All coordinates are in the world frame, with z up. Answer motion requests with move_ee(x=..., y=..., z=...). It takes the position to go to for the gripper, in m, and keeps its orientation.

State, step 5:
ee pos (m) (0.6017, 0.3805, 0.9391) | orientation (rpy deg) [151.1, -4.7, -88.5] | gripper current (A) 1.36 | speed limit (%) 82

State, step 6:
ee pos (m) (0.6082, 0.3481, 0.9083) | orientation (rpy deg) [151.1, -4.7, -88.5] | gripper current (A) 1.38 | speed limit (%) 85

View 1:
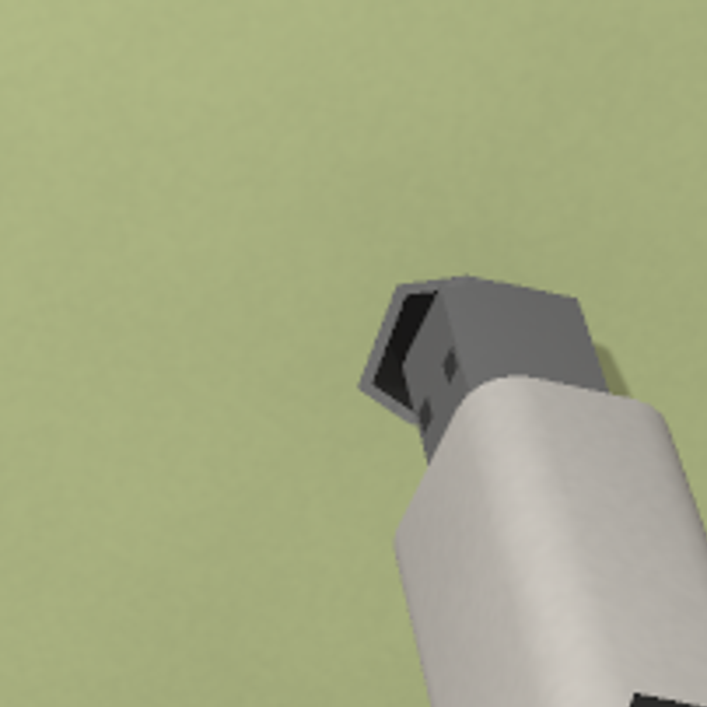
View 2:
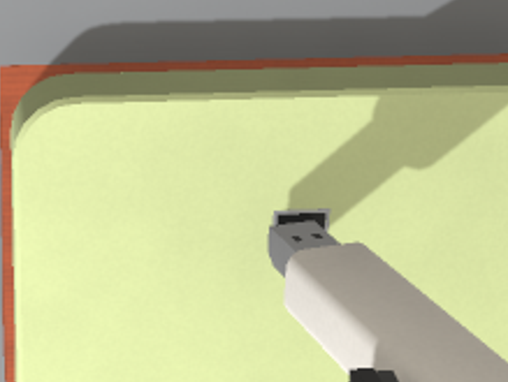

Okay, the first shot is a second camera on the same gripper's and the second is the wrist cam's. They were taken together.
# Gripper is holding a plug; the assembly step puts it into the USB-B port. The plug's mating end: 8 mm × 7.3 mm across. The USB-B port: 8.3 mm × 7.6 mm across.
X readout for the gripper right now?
0.6082 m

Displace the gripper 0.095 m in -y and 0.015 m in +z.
move_ee(x=0.6082, y=0.2531, z=0.9233)
